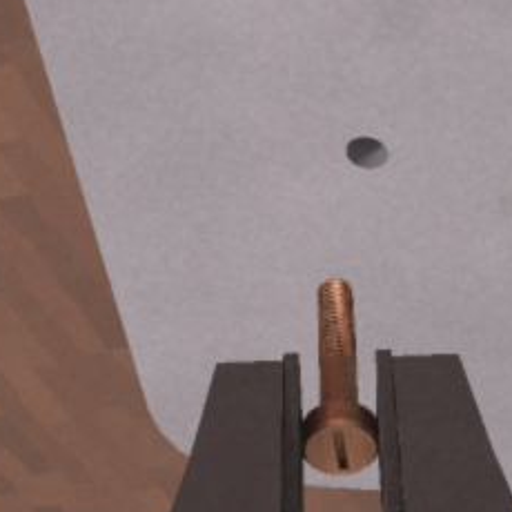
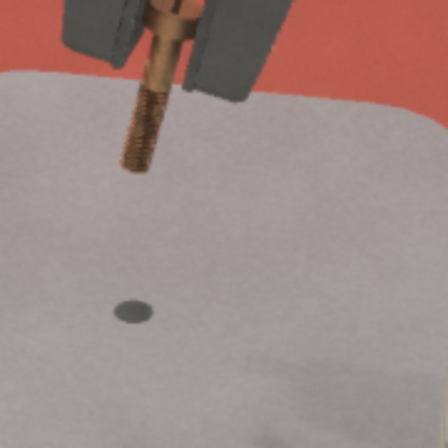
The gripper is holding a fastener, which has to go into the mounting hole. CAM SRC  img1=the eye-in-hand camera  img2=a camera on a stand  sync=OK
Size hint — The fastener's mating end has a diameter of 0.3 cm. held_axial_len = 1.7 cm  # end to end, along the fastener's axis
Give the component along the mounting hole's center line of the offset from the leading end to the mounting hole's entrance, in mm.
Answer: 16.6 mm

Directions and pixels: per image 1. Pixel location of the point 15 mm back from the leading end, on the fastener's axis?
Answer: (340, 428)

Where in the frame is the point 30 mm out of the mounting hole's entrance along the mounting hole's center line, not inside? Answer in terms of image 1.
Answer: (309, 426)

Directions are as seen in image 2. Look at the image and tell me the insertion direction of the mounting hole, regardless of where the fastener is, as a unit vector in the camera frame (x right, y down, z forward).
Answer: [0.00, 0.83, 0.56]

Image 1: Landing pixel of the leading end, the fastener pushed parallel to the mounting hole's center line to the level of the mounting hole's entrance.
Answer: (364, 152)

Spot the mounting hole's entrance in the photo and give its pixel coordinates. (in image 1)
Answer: (367, 152)

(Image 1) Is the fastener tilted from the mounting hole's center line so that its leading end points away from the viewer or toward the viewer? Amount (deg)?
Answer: Away, 9°

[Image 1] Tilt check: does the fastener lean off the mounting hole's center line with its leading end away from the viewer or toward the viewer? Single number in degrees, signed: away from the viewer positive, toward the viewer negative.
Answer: 9

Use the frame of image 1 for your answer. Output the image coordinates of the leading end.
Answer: (335, 291)

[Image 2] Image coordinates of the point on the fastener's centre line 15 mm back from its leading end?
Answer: (171, 26)

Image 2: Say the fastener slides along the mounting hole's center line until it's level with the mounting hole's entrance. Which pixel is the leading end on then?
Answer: (131, 311)

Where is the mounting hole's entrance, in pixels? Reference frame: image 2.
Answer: (133, 311)

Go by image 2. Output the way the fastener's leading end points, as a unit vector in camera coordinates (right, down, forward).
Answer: [-0.21, 0.85, 0.49]

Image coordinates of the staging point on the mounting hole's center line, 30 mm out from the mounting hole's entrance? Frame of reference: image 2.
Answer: (138, 44)

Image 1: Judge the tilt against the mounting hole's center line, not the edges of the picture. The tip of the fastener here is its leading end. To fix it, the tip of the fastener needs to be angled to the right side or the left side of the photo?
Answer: It needs to be angled to the right side.

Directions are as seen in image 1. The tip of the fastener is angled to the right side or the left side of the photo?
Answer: It is angled to the left side.

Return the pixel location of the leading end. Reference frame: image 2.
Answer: (134, 167)

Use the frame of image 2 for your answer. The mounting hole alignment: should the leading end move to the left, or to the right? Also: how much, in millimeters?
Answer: Right, 0.2 mm

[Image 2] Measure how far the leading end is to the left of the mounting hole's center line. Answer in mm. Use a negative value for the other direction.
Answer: 0.2
